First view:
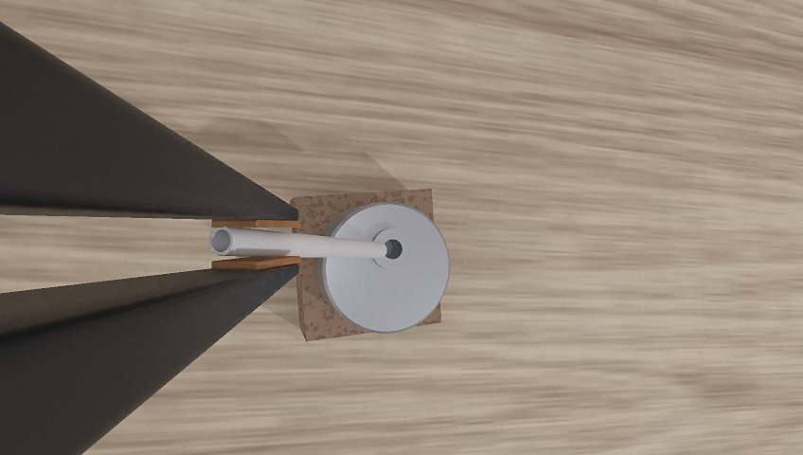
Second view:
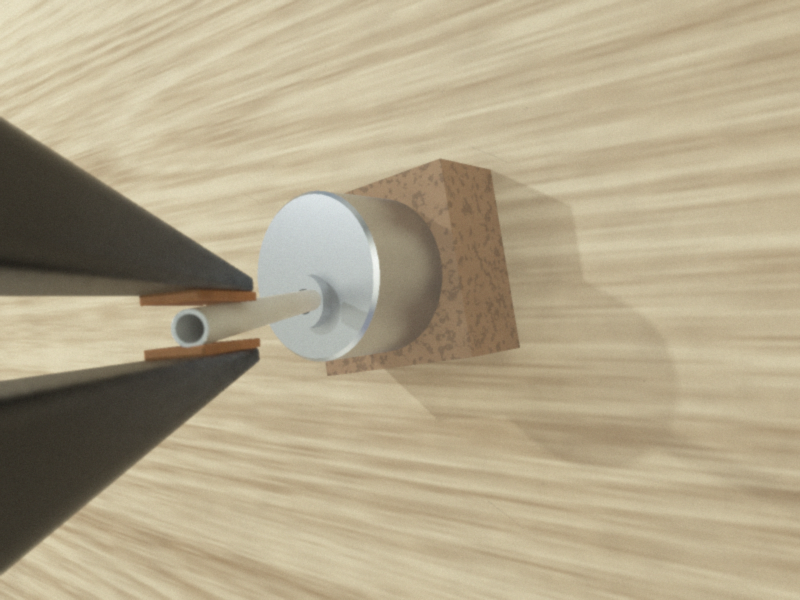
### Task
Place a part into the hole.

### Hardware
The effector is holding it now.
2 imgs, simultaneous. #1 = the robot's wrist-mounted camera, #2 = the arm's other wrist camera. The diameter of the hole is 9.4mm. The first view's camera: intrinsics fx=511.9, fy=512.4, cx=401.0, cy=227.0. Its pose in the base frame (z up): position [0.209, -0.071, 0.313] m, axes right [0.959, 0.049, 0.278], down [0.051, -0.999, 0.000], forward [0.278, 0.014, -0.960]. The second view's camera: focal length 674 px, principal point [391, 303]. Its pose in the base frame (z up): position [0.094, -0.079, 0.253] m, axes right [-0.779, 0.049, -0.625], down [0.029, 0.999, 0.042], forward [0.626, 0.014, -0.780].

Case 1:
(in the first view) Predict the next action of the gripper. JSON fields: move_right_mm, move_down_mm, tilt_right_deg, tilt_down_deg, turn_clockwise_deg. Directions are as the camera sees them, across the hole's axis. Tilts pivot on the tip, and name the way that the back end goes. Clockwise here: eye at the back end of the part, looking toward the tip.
{"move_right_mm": 7.4, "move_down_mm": -0.2, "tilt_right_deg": 34, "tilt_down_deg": 4, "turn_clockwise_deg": 0}
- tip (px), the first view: [379, 250]
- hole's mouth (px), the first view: [392, 249]
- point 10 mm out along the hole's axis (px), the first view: [398, 250]
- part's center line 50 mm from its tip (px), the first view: [331, 247]
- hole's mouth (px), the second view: [303, 301]
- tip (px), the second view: [310, 299]
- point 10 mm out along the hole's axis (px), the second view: [283, 302]
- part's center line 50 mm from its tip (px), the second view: [275, 308]
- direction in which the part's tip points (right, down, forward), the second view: [0.08, -0.05, 1.00]
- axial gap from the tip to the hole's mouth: 0.004 m
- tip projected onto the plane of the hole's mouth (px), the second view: [318, 299]
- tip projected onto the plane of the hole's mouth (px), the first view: [377, 249]
